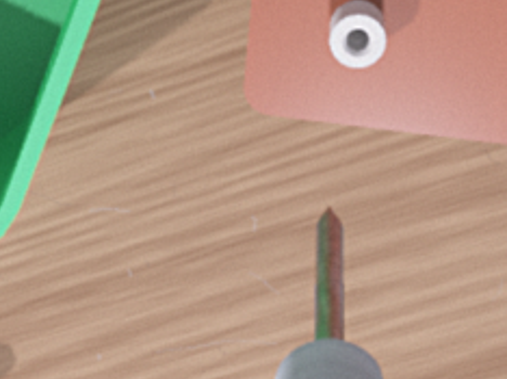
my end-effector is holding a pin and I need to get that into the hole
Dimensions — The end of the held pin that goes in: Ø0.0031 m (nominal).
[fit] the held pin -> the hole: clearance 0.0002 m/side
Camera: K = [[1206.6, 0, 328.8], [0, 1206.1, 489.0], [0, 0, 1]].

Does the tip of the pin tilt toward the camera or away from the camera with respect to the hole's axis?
away
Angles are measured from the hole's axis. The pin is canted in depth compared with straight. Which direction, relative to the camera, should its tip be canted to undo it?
Toward the camera
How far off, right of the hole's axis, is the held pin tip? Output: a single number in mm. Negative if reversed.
-4
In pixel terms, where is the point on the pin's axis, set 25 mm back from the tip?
(329, 329)
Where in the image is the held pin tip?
(329, 208)
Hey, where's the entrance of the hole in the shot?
(357, 41)
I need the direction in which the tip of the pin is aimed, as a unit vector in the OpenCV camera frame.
[0.00, -0.66, 0.75]
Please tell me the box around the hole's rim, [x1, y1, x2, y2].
[345, 29, 370, 53]
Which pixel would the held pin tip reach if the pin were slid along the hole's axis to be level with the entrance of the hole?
(329, 45)
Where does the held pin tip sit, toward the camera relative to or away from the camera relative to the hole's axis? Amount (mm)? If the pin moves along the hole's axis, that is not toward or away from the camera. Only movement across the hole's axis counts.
0 mm
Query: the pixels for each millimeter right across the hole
7.4
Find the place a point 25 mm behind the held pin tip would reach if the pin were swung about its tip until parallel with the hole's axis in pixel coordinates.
(329, 352)
